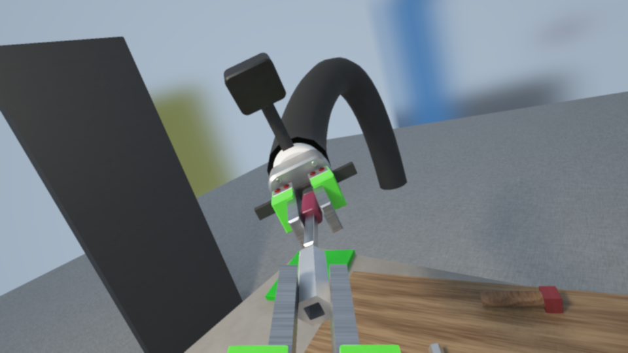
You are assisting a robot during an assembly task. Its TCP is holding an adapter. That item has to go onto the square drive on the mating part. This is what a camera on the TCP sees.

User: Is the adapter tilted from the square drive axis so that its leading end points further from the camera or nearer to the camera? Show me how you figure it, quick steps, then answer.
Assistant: Leading end at x=311, y=257
30 mm back along its center line: x=313, y=298
If it were straight, that would be at x=310, y=302
The difference has a component of 4.1 px nearer to the camera
At about 1.83 px/mm, that's 4.1 / 1.83 = 2.2 mm
Its back end leans asin(2.2 / 30) = 4° that way, so its leading end points further from the camera
=> Further
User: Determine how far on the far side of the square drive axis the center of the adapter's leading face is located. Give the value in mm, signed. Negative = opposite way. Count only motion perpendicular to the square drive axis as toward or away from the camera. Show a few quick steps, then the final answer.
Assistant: Leading end at x=311, y=257, square drive at x=310, y=248
Gap along the axis ≈ 10.9 mm
Pushed straight on, it lands at x=312, y=244
Its miss has a component of 3.5 px nearer to the camera
Scale that way ≈ 1.52 px/mm
Offset = 3.5 / 1.52 = 2.3 mm
=> -2.3
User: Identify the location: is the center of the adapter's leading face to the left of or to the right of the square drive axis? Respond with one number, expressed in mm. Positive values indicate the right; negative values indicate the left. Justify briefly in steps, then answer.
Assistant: Leading end at x=311, y=257, square drive at x=310, y=248
Gap along the axis ≈ 10.9 mm
Pushed straight on, it lands at x=312, y=244
Its miss has a component of 1.2 px to the right
Scale that way ≈ 1.82 px/mm
Offset = 1.2 / 1.82 = 0.7 mm
=> +0.7
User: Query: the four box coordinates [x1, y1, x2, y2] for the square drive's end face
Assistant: [304, 242, 317, 253]
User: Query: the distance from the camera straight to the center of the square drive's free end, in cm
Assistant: 16.8 cm
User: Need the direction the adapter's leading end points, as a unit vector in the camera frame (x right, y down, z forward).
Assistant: [-0.03, -0.31, 0.95]
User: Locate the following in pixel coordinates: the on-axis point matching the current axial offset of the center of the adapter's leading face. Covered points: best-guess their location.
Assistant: x=310, y=260
